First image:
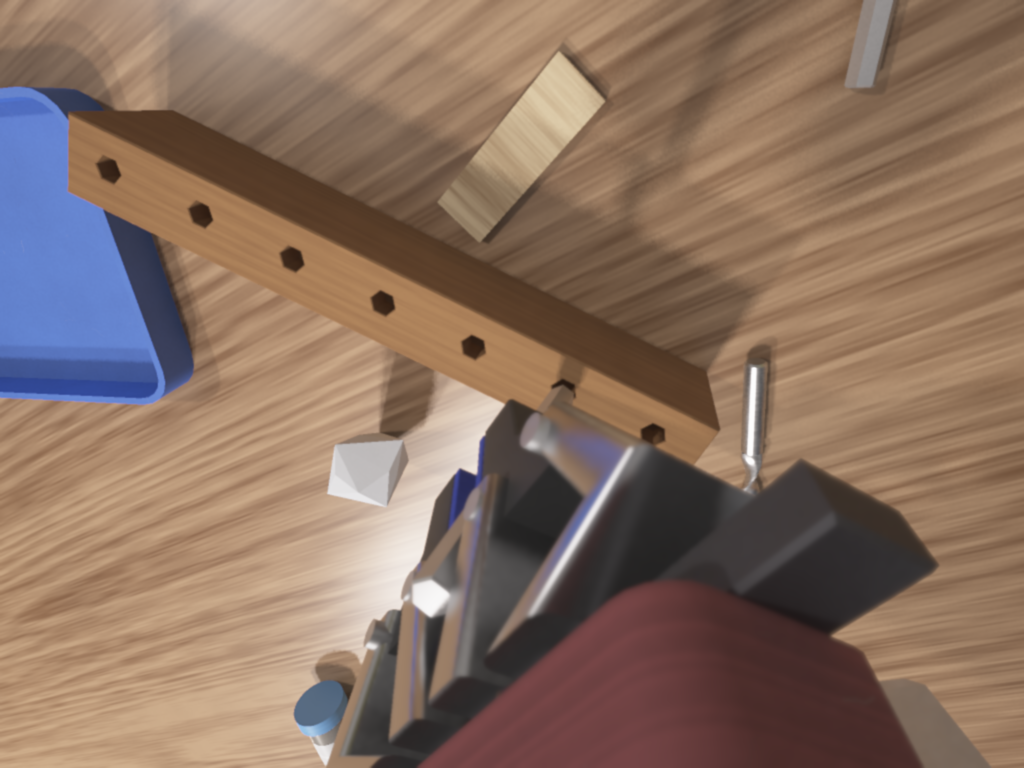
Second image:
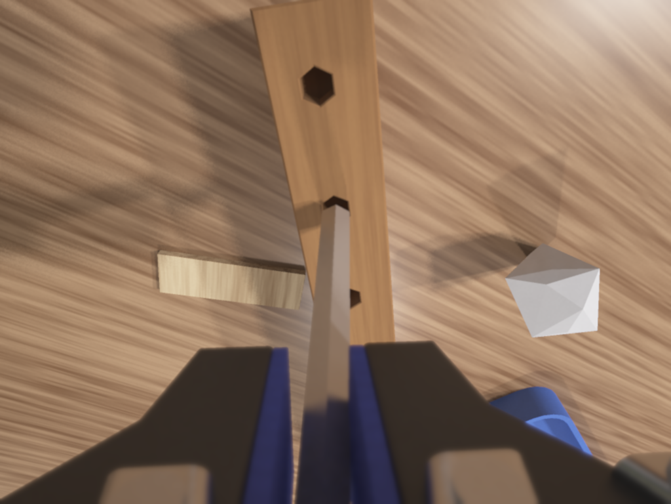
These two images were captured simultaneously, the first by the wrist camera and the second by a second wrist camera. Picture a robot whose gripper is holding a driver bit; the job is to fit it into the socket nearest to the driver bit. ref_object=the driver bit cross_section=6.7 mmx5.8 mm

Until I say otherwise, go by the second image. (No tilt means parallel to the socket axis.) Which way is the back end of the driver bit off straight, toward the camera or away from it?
Away from the camera, by 8.4°.
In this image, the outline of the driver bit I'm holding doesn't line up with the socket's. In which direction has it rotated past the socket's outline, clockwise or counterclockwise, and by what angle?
Clockwise, 8.3°.
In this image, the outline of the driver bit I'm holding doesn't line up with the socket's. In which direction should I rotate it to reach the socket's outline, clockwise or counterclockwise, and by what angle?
Counterclockwise, 8.3°.
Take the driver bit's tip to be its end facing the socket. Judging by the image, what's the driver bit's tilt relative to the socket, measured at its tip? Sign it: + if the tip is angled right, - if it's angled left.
3.9°
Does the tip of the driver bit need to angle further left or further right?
Further left
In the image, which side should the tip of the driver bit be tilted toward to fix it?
Left
